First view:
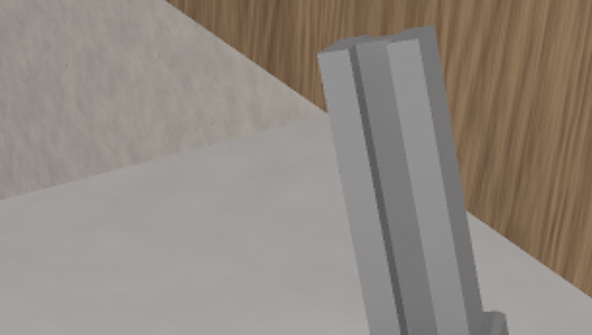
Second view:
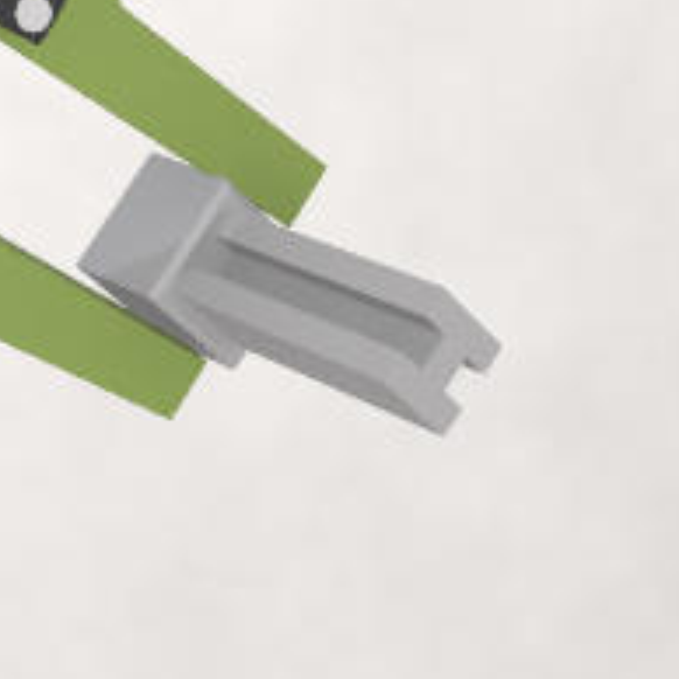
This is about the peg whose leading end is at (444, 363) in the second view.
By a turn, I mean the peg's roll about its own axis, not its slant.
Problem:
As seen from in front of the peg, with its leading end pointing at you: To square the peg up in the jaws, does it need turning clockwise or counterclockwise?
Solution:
Counterclockwise
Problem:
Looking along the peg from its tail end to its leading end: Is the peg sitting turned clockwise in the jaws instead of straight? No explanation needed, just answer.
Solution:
No
